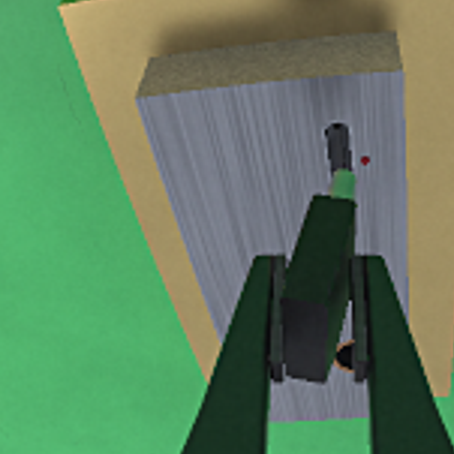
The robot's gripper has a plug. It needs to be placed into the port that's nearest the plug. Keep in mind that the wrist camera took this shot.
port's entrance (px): (340, 161)
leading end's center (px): (343, 210)
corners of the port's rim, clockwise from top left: (323, 123), (348, 121), (355, 196), (333, 198)
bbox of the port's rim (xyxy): [323, 121, 355, 198]
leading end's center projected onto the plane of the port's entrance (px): (340, 135)

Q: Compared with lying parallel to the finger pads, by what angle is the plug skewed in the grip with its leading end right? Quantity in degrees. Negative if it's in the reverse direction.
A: 12.9
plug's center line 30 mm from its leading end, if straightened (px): (348, 343)

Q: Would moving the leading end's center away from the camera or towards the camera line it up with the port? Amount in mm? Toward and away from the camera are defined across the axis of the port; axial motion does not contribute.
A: away, 7.1 mm

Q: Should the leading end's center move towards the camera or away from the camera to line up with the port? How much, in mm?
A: away, 7.1 mm
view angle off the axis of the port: 39.2 degrees

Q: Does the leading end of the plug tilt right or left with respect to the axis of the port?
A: right

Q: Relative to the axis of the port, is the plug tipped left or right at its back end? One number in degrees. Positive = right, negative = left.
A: -13.0

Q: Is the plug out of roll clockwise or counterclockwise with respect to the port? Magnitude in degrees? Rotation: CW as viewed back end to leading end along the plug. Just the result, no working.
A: clockwise, 6.0 degrees

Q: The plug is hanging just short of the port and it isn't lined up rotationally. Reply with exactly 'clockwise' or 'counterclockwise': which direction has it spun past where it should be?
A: clockwise
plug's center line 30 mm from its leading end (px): (305, 342)

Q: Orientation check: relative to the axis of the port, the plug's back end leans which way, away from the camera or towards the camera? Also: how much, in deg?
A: away, 0.6 degrees
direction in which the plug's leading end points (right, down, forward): [0.22, -0.77, 0.60]
